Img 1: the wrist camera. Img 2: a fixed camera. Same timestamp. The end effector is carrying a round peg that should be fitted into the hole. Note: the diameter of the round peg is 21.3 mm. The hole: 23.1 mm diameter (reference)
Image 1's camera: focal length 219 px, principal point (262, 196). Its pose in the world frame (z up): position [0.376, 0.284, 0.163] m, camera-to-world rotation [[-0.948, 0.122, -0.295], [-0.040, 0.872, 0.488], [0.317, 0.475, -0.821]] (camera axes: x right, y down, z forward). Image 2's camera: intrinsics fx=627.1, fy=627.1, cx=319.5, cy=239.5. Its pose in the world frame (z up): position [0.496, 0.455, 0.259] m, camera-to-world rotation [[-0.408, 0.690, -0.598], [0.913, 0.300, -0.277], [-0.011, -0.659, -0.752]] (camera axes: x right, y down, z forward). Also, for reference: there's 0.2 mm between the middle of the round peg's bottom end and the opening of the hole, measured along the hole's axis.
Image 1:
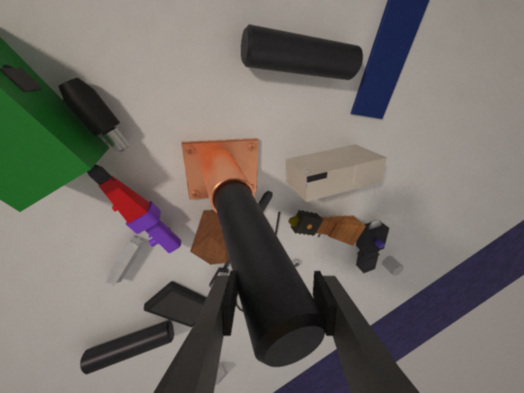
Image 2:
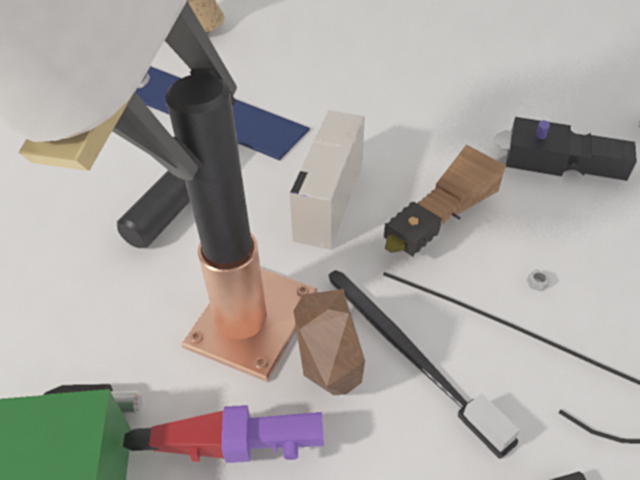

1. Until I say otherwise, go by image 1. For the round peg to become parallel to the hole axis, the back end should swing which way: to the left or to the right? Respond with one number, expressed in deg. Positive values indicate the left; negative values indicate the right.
0
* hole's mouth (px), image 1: (233, 198)
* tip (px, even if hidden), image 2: (227, 247)
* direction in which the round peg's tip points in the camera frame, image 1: [-0.31, -0.47, 0.82]
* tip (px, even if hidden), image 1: (233, 198)
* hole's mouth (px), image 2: (227, 247)
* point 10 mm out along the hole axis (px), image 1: (237, 207)
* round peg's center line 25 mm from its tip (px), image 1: (244, 224)
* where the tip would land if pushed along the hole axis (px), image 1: (233, 198)
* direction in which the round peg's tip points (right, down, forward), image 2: [0.01, 0.65, 0.76]
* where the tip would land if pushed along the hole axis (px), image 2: (227, 247)
